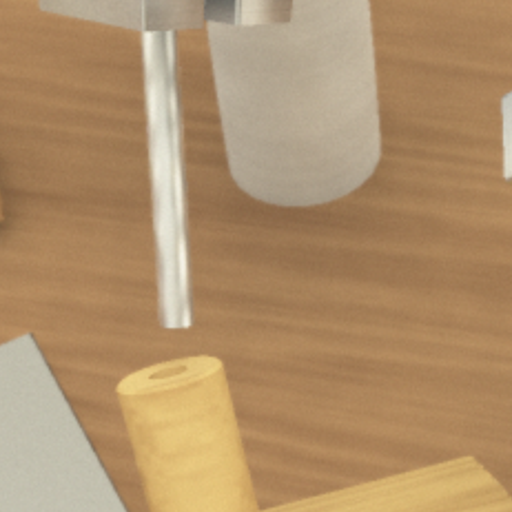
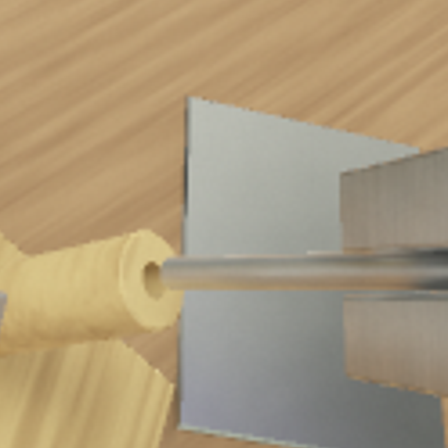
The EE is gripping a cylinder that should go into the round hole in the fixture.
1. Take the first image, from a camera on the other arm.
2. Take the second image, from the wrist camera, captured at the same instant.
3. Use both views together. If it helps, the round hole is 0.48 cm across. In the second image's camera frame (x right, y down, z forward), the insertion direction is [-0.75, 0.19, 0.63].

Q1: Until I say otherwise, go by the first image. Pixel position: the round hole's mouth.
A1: (168, 372)
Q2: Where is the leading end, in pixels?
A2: (177, 324)
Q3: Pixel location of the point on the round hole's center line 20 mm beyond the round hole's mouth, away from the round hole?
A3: (125, 208)
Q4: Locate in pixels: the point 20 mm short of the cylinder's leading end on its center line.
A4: (166, 148)
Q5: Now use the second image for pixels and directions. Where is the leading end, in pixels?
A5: (172, 273)
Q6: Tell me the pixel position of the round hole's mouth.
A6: (154, 280)
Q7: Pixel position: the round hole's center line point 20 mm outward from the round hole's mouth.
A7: (286, 254)
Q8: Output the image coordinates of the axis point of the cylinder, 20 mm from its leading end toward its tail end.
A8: (303, 272)
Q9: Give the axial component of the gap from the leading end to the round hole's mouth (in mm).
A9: 6.1
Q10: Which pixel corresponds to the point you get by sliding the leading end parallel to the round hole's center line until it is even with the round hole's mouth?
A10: (133, 280)
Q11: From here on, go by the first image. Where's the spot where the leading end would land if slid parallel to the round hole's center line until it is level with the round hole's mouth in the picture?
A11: (189, 374)
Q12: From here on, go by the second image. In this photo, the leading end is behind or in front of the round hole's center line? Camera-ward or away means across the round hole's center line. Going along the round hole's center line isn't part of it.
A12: In front
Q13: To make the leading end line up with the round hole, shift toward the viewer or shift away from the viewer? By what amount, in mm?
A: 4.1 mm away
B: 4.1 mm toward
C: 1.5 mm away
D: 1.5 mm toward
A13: A
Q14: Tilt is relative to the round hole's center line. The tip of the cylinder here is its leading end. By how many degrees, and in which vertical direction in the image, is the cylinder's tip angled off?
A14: 8° up
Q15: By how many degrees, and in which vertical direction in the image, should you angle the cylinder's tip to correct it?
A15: 8° down
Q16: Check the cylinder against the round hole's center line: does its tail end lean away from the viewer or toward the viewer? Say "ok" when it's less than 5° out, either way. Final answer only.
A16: Toward
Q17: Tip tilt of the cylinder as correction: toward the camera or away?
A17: As correction, the tip should be tilted 7° toward the camera.
